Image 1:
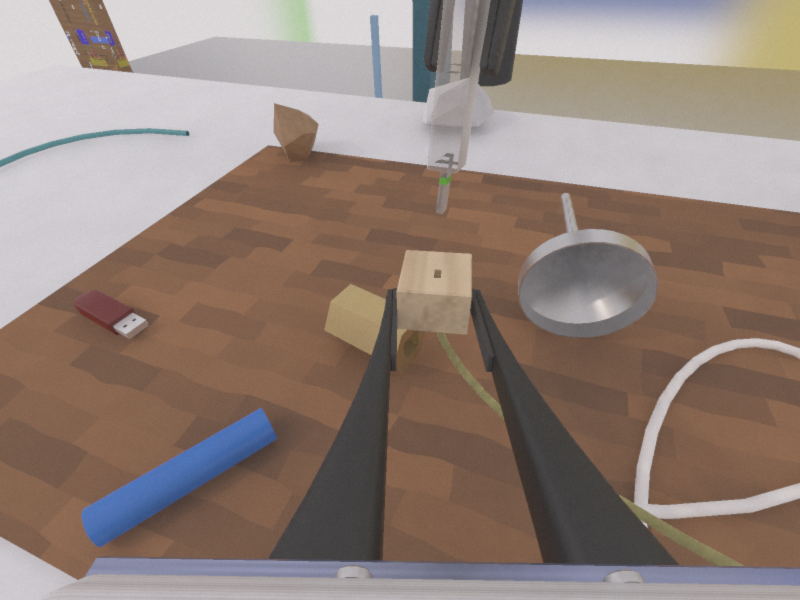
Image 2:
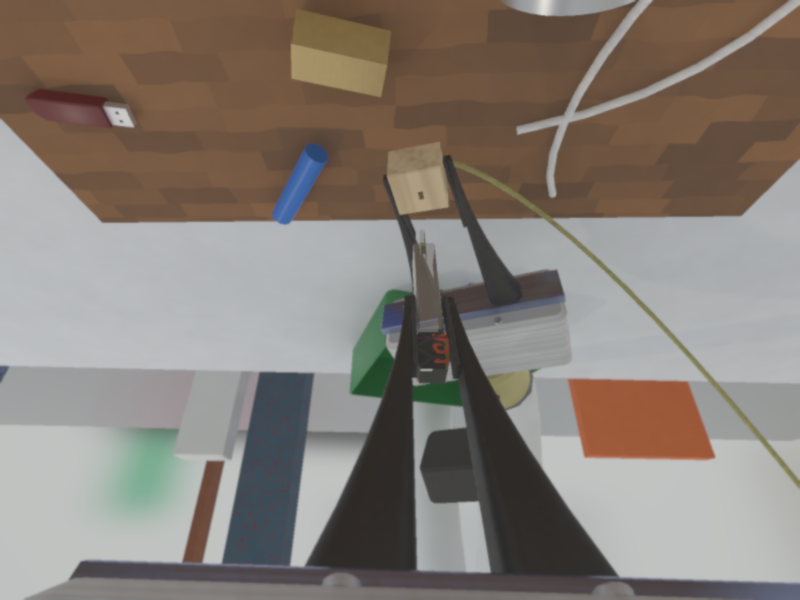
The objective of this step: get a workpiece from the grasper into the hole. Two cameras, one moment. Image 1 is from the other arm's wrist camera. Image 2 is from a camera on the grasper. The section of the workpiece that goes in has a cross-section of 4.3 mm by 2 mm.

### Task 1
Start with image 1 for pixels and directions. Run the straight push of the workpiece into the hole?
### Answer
No. Tilt the workpiece's rear end 4° to the left and 7° toward the viewer, pivoting on its tip. Turn it 15° anticlockwise, as seen from its rear end. Then slide it straight in.
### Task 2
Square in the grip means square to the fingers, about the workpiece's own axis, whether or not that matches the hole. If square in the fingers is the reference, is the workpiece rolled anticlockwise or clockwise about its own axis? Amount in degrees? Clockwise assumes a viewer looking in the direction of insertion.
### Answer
Hard to tell from this view: somewhere between 14° clockwise and 16° anticlockwise. I'd look again from closer, or from another side.
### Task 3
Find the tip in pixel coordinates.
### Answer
(441, 211)
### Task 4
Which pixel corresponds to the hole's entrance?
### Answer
(437, 273)
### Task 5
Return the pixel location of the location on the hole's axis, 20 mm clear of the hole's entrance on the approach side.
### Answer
(440, 218)
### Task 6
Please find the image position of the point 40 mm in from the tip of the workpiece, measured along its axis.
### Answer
(461, 50)
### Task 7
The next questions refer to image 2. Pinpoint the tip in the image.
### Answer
(421, 233)
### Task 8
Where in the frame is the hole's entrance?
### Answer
(421, 195)
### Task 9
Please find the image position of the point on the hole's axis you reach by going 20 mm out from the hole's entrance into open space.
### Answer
(421, 228)
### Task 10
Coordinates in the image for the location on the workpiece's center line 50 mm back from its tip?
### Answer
(429, 330)
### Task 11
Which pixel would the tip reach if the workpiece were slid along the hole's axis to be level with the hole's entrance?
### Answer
(421, 195)
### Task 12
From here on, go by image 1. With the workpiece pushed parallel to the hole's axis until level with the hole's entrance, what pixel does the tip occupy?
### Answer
(438, 273)
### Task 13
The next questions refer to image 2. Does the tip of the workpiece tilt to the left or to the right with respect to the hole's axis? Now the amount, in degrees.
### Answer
left, 3°
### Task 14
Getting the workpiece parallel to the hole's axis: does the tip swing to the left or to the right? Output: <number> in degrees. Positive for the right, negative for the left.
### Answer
3
